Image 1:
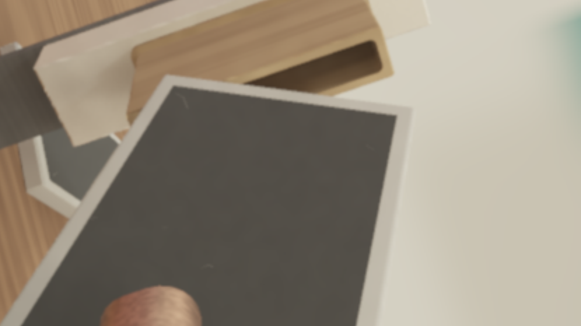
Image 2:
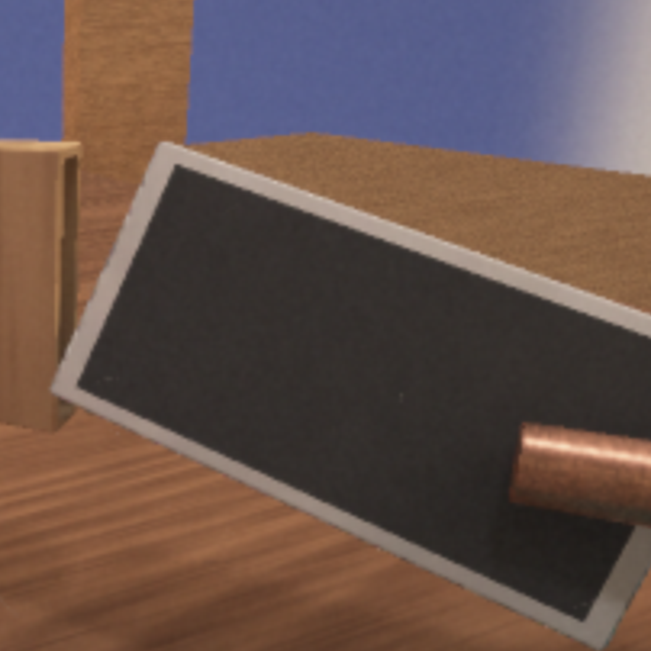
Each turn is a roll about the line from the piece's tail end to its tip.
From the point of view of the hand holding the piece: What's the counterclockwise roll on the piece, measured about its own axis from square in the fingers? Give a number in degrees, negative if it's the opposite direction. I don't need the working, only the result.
-21
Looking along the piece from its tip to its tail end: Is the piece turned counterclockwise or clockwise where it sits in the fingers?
Counterclockwise
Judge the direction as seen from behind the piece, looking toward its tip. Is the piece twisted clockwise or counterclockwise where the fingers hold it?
Clockwise
